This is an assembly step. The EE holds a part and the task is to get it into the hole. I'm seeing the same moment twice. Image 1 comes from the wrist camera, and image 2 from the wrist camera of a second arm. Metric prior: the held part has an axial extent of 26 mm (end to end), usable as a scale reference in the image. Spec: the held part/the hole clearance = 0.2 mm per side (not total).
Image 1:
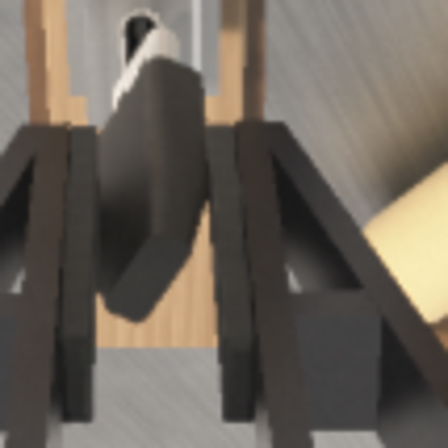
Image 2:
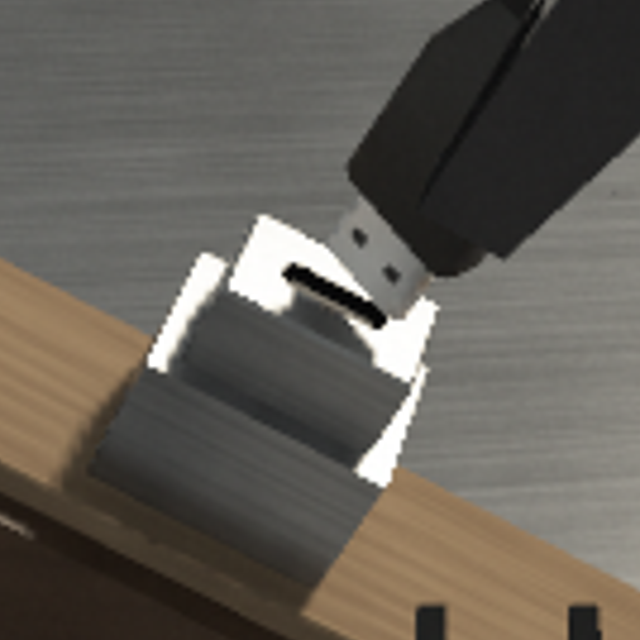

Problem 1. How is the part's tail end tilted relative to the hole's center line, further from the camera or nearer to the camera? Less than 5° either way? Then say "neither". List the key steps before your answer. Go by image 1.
Leading end at (144, 65)
20 mm back along its center line: (146, 218)
If it were straight, that would be at (144, 227)
The difference has a component of 9.1 px nearer to the camera
At about 11.0 px/mm, that's 9.1 / 11.0 = 0.8 mm
Its tail end leans asin(0.8 / 20) = 2° that way, so its leading end points further from the camera
So: neither
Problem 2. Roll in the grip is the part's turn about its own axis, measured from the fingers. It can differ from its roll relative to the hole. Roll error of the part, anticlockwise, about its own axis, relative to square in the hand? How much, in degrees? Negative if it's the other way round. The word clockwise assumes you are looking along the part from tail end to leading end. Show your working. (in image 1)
Across its leading end, its midline runs from (131, 59) to (158, 72)
Square in the fingers, that would run from (129, 65) to (159, 65)
So it's rolled about 30° clockwise
So: -30
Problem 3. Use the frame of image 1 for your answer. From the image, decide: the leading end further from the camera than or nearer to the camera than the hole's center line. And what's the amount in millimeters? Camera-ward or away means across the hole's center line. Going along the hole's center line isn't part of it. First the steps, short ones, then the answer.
Image 1: leading end at (144, 65), hole at (141, 57)
Image 2: leading end at (365, 280), hole at (335, 296)
Let g be the gap along the axis, d the offset away from image 1's camera, and s the offset to the right in image 1
s ≈ 0.3 mm
In image 1 it looks 0.7 mm out along the axis: 0.57 g + 0.82 d = 0.7
In image 2 it looks 2.2 mm out along the axis: 0.77 g - 0.05 d - 0.64 s = 2.2
Solving: g = 3.0 mm, d = -1.2 mm
So: Nearer, 1.2 mm
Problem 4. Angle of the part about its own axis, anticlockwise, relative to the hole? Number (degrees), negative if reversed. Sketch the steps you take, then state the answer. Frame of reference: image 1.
Across its leading end, its midline runs from (131, 59) to (158, 72)
Matched to the hole, that would run from (129, 65) to (159, 65)
So it's rolled about 30° clockwise
So: -30
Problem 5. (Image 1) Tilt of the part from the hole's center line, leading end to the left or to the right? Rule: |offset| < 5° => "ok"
ok
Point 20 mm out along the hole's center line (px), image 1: (140, 213)
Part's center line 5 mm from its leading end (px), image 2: (397, 235)
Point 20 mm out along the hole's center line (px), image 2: (453, 106)
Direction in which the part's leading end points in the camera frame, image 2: [-0.47, 0.67, 0.58]
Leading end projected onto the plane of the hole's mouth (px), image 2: (349, 307)
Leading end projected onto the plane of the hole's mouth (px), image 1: (144, 45)
